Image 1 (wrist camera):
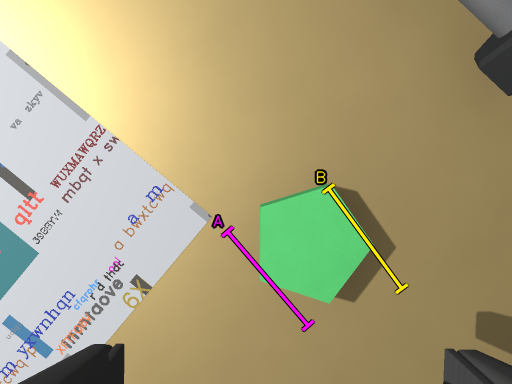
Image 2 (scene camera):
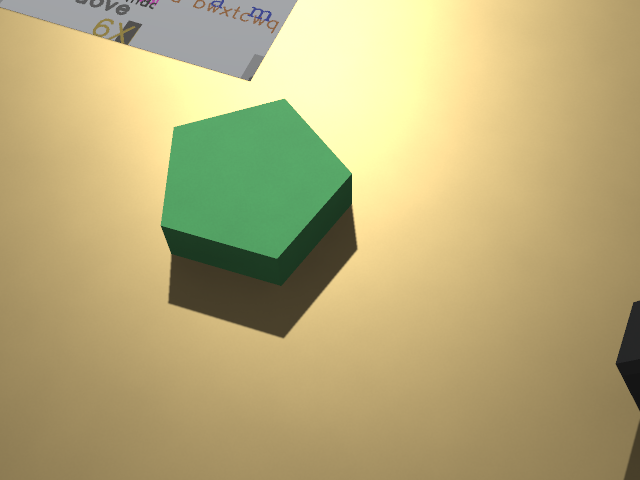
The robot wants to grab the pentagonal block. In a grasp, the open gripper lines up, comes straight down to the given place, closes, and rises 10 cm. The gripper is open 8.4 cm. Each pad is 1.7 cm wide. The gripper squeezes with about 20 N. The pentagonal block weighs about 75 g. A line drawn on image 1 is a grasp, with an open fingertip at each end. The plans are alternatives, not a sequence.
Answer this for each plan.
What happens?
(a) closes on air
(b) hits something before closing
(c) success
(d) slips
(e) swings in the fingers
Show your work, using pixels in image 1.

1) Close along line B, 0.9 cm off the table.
Open fingertips: [328, 188] and [401, 288]
Way in: a finger hits the pentagonal block at [333, 187].
Answer: b

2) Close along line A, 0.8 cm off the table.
Open fingertips: [227, 231] and [308, 325]
Way in: clear.
The fingers overlap it by 1.4 cm from their tips.
They meet a corner or a slope.
That's too steep for friction to hold.
Answer: d
